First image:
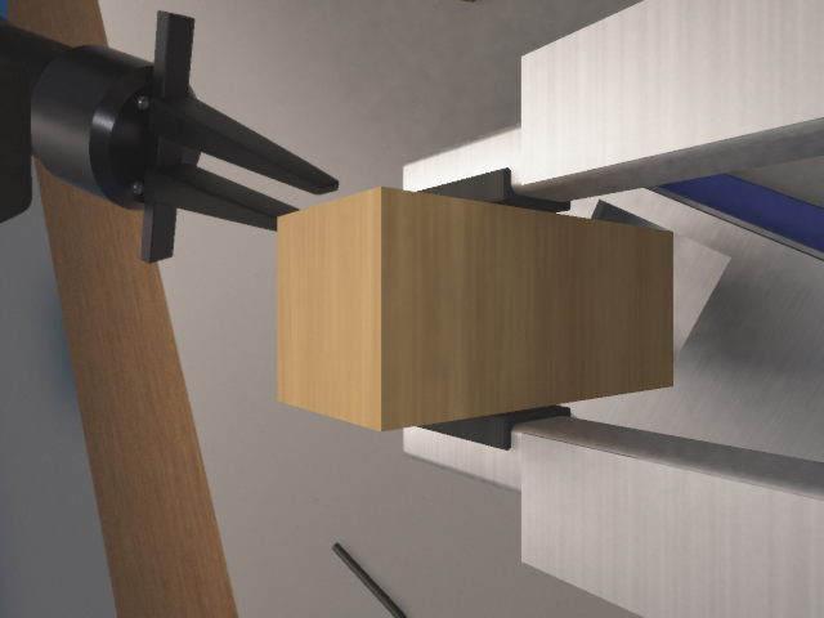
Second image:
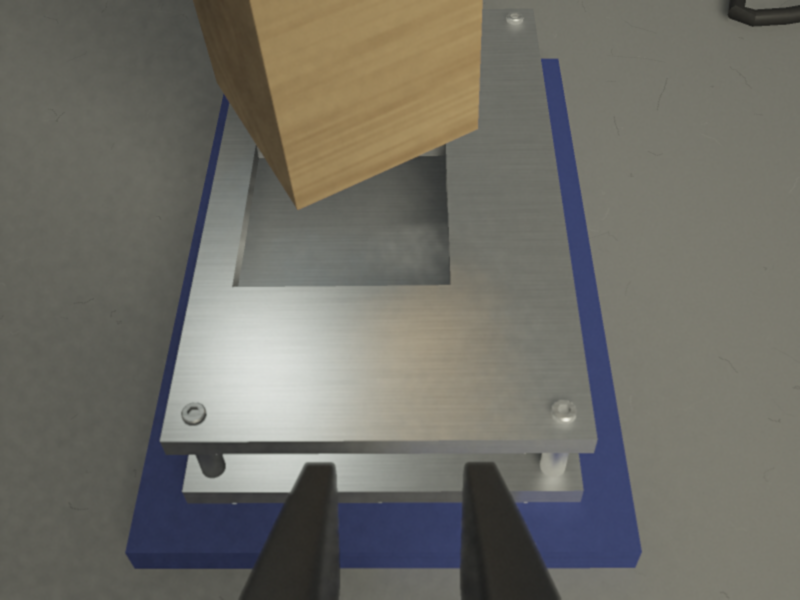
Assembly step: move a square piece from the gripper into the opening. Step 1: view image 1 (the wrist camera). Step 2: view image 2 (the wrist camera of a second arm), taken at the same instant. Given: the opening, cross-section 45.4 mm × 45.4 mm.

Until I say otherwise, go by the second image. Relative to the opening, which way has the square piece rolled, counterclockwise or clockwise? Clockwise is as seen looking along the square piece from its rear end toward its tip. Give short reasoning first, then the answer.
Across its tip, its midline runs from (254, 142) to (428, 69)
Matched to the opening, that would run from (247, 107) to (440, 102)
So it's rolled about 29° counterclockwise
Answer: counterclockwise
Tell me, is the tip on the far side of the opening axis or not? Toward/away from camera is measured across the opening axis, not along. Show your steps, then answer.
The second image: tip at (343, 105), opening at (346, 208)
The first image: tip at (605, 308), opening at (628, 291)
Let g be the gap along the axis, d the offset away from the second image's camera, and s the offset to the right in the second image
s ≈ 1.6 mm
In the second image it looks 21.3 mm out along the axis: 0.72 g + 0.7 d = 21.3
In the first image it looks 6.6 mm out along the axis: 0.45 g - 0.79 d + 0.41 s = 6.6
Solving: g = 23.7 mm, d = 6.0 mm
Answer: yes
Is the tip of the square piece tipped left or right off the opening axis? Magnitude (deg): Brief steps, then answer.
Tip at (343, 105)
20 mm back along its center line: (333, 28)
If it were straight, that would be at (335, 20)
The difference has a component of 3.5 px left
At about 5.29 px/mm, that's 3.5 / 5.29 = 0.7 mm
Its rear end leans asin(0.7 / 20) = 2° that way, so its tip points right
Answer: 2° right
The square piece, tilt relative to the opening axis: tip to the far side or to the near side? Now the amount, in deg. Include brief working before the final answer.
If it were straight, the square piece would be seen about 52° from end-on
It's seen about 45° from end-on
Its rear end leans 52 - 45 = 7° to the near side, so its tip points to the far side
Answer: 7° to the far side
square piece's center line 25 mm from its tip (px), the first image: (548, 308)
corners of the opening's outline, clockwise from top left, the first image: (599, 198), (731, 257), (658, 389), (547, 317)
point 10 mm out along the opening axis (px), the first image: (612, 293)
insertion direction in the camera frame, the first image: [0.73, -0.08, 0.68]
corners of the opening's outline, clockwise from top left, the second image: (256, 143), (445, 140), (450, 285), (231, 287)
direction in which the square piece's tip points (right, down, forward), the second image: [0.05, 0.54, 0.84]
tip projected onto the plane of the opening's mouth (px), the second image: (351, 189)
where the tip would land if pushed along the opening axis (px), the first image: (643, 303)
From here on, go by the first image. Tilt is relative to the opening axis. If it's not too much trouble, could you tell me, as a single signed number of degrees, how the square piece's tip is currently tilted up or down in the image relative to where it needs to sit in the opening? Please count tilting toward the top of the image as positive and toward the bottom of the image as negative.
-5°
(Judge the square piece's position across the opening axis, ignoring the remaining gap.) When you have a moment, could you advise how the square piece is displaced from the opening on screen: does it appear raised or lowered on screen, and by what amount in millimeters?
Lowered, 4.3 mm
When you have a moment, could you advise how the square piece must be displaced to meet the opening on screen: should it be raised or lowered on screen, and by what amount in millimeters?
Raised, 4.3 mm
